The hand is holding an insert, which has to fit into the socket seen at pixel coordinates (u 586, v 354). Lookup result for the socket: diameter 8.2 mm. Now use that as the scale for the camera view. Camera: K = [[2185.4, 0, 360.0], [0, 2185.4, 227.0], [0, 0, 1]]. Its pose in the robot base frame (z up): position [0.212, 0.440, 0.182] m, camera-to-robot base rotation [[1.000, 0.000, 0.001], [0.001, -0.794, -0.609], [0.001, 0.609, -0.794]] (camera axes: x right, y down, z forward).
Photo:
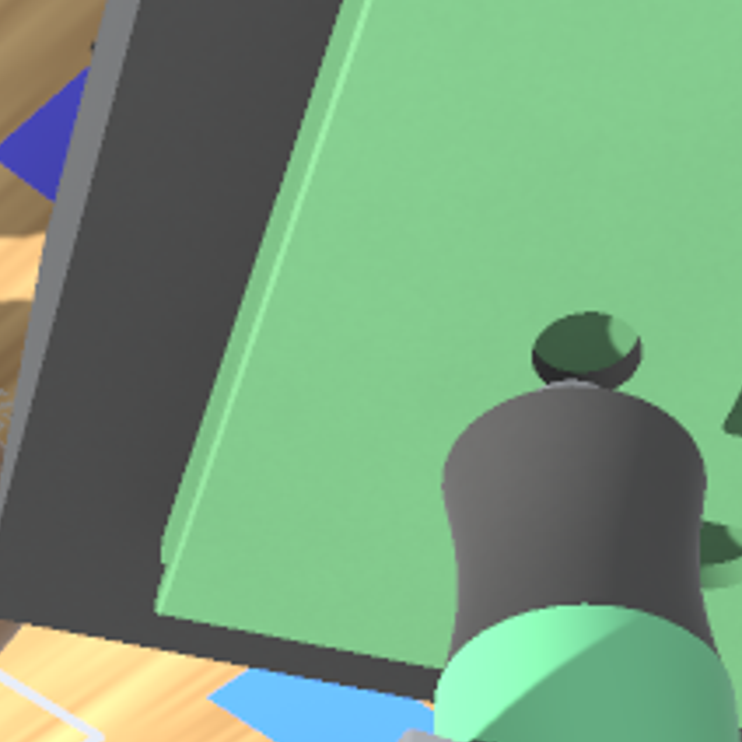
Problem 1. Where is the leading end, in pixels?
(570, 421)

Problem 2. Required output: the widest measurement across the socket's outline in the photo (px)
111

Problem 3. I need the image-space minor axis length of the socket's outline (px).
83

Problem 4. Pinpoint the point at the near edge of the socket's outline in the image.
(582, 312)

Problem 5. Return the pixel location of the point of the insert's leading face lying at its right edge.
(626, 416)

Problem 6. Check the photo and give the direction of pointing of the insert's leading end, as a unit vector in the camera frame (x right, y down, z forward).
[0.04, -0.59, 0.80]

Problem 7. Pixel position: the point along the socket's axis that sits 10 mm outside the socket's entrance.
(598, 448)

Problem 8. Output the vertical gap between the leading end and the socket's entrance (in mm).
19.2

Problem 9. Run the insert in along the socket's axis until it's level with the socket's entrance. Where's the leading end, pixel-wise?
(549, 236)

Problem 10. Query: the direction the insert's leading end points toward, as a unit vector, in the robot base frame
[0.05, -0.02, -1.00]

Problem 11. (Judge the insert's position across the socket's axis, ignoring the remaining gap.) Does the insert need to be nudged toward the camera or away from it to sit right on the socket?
Away from it

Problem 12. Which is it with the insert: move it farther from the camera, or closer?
Move it farther from the camera, 11.4 mm.

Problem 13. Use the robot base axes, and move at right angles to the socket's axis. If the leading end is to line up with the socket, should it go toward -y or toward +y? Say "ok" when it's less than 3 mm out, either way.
-y

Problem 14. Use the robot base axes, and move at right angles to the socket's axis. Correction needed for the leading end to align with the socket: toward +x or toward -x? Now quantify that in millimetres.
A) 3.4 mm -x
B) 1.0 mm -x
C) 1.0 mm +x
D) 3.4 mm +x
D

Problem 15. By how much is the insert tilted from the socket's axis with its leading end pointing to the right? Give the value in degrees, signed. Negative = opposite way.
2

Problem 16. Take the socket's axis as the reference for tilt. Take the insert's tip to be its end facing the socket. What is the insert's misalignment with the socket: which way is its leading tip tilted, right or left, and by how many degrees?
Right, 2 degrees

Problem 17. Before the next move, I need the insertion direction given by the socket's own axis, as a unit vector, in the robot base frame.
[0.00, 0.00, -1.00]

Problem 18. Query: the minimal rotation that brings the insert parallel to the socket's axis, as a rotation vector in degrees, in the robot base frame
[1, 3, 0]

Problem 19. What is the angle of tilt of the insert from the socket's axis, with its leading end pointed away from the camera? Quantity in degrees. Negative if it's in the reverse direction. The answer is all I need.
1
